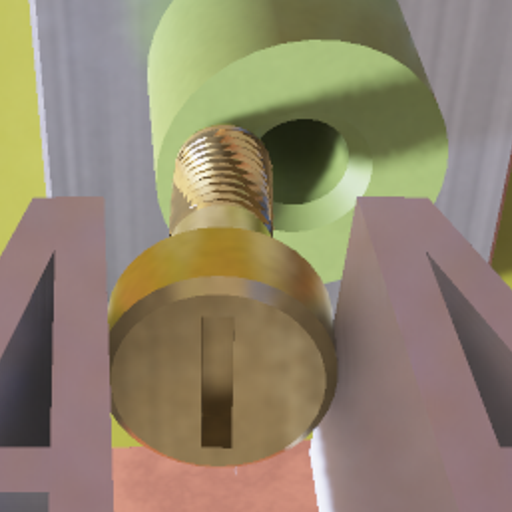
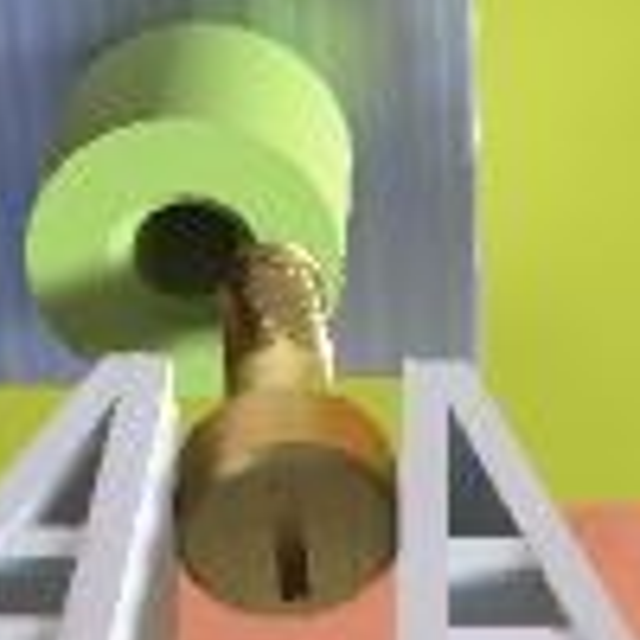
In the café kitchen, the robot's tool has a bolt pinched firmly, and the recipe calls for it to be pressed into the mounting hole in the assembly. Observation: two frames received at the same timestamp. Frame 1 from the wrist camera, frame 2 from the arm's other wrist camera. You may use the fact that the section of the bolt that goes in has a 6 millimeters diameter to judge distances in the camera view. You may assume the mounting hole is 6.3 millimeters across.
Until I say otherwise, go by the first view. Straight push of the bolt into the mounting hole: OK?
No. Swing the bolt's tail end 4° right and 7° away from the camera, pivoting on its leading end. Move the bolt 5 mm right and 2 mm away from the camera. Then guide it straight in.
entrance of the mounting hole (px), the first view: (300, 173)
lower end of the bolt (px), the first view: (222, 166)
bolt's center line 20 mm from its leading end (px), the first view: (217, 353)
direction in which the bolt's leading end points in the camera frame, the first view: [0.10, -0.62, 0.77]
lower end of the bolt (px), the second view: (271, 282)
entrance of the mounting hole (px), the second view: (184, 261)
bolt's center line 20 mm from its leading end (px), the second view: (287, 507)
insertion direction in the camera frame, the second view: [0.00, -0.45, 0.89]
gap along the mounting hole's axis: 1 mm
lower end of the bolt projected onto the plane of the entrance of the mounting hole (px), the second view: (272, 277)
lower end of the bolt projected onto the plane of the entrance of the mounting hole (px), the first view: (222, 161)
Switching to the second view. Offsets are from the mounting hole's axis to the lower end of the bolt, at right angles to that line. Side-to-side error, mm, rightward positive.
5 mm
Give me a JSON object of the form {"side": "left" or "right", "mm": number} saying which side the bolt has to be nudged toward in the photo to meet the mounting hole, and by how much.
{"side": "left", "mm": 5}
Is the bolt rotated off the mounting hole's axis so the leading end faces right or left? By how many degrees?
left, 6°
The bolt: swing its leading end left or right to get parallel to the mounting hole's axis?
right
